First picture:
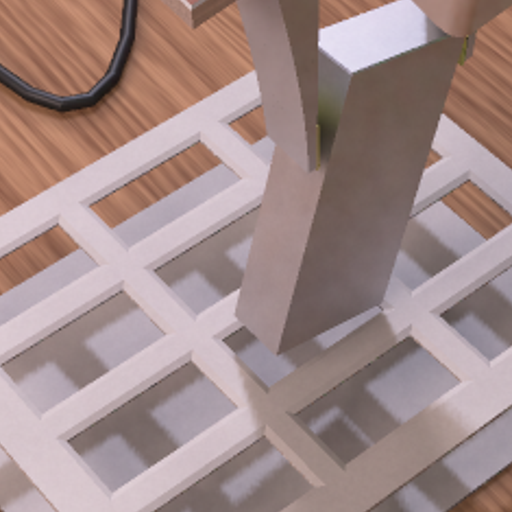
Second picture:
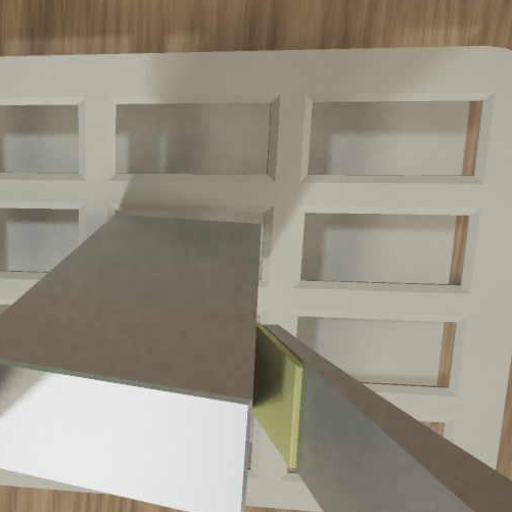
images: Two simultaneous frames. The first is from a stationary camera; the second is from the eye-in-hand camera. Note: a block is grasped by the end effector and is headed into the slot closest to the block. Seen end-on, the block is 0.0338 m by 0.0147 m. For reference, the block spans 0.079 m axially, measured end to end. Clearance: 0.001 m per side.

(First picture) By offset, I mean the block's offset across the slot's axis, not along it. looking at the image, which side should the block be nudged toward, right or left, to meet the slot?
left

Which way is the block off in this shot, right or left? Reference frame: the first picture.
It's off to the right.

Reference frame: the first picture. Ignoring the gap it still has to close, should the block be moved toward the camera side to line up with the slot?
Yes

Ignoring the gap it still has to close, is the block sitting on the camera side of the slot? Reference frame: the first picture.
No

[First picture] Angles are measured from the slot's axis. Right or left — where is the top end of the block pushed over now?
It is pushed over to the right.

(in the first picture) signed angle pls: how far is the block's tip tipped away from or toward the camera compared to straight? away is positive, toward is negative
-10°

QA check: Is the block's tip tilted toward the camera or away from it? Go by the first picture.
The tip is tilted 10° toward the camera.

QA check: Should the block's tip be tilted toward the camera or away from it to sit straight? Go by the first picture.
The tip should be tilted 10° away from the camera.
